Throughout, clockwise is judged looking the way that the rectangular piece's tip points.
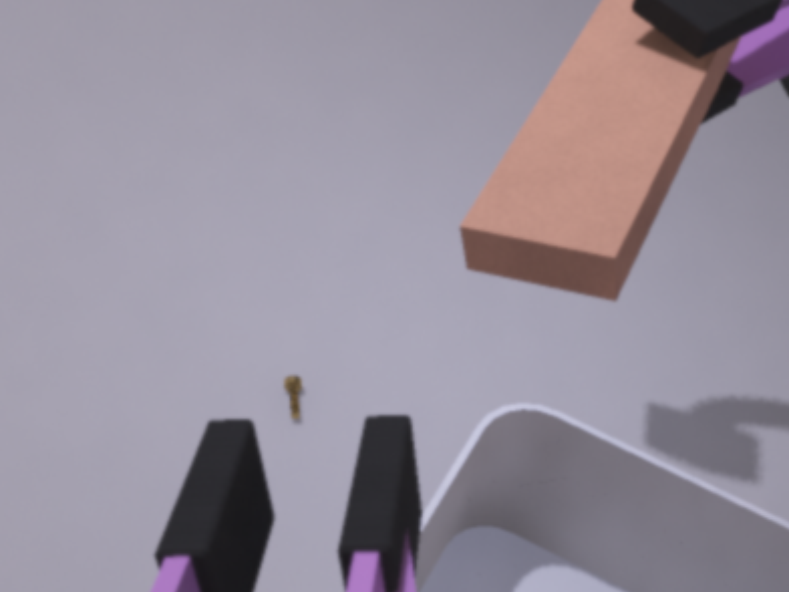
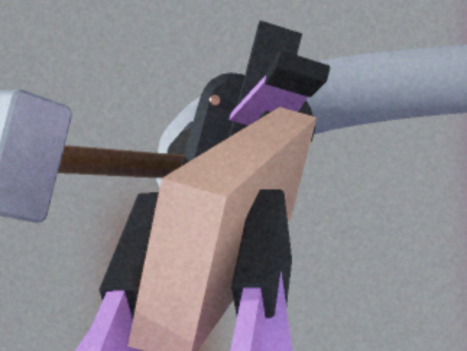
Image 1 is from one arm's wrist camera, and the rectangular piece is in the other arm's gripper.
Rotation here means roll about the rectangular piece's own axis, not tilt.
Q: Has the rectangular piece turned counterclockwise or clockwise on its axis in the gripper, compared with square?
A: Clockwise

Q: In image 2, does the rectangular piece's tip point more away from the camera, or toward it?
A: Away

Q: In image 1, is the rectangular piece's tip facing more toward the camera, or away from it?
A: Toward
